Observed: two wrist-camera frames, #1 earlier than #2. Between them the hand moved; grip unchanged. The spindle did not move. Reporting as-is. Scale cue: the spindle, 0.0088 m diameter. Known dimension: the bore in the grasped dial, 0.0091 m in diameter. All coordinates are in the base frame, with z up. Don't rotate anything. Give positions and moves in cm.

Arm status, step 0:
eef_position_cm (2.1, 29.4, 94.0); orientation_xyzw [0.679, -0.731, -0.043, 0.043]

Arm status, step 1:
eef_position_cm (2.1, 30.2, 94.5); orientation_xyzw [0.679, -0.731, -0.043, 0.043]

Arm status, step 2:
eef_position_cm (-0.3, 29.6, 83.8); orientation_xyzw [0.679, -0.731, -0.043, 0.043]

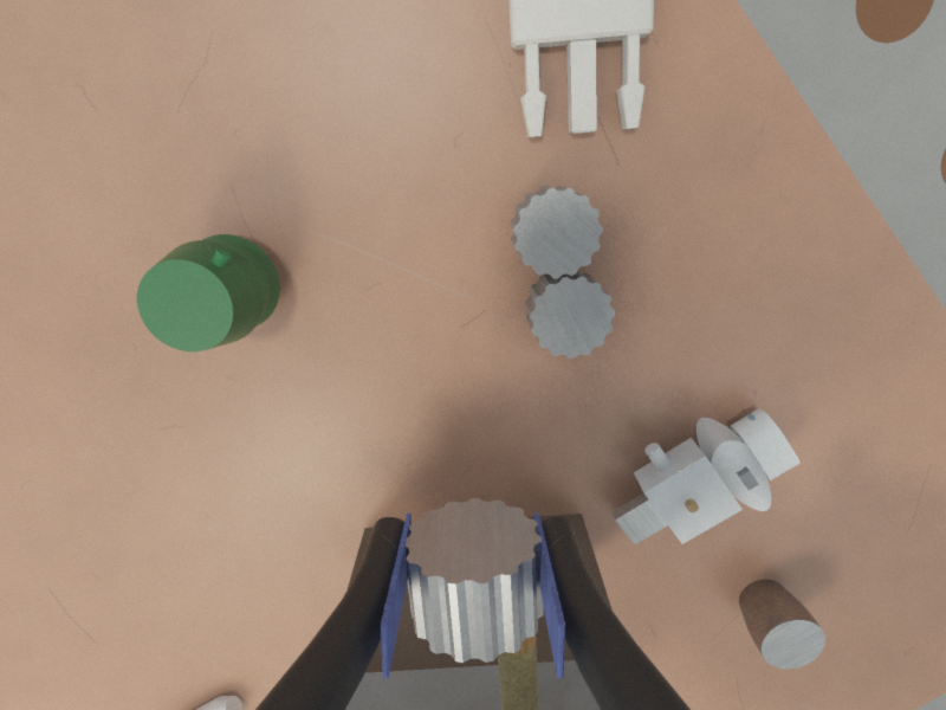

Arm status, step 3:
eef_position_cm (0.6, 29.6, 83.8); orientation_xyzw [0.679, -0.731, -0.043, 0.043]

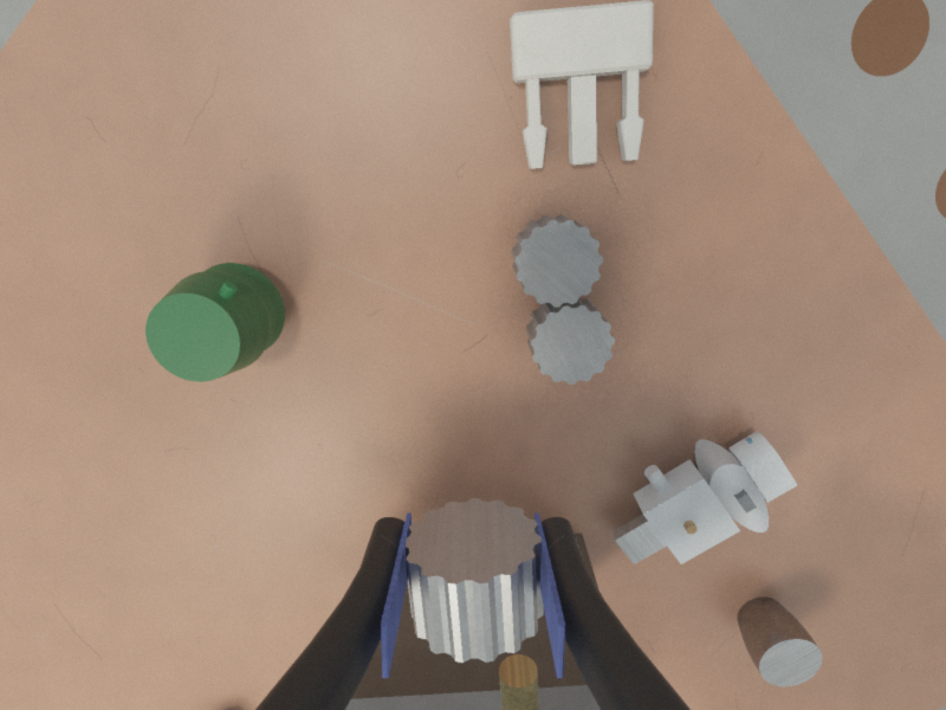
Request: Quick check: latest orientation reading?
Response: [0.679, -0.731, -0.043, 0.043]
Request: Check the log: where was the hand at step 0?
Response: (2.1, 29.4, 94.0)
